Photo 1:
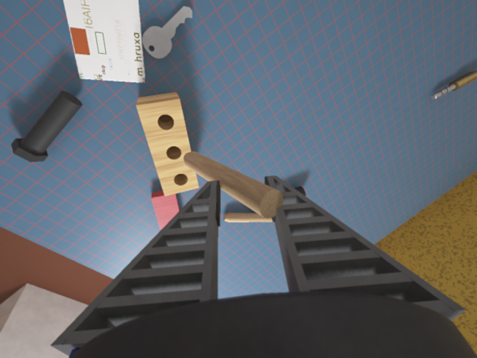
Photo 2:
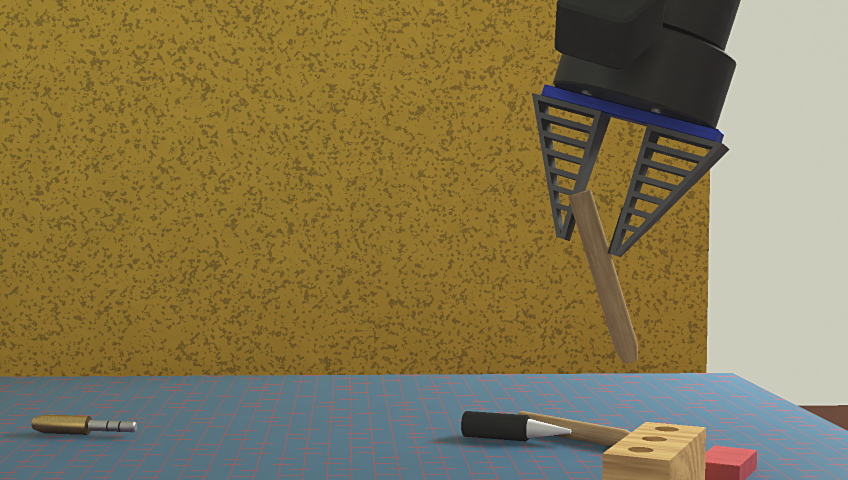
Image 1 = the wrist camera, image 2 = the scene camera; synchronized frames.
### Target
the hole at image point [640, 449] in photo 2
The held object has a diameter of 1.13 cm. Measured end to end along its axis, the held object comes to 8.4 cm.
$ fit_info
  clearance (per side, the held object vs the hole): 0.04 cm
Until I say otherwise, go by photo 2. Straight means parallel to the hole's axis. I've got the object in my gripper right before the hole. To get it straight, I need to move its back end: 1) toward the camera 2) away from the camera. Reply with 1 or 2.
2

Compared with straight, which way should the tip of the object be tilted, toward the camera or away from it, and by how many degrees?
Toward the camera, 3°

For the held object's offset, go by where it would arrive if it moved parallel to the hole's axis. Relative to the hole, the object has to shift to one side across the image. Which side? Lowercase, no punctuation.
right

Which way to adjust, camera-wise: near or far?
Near.

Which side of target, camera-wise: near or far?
Far.

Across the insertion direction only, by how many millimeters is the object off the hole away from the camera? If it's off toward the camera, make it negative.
+17.1 mm

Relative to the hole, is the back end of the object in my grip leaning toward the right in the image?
No
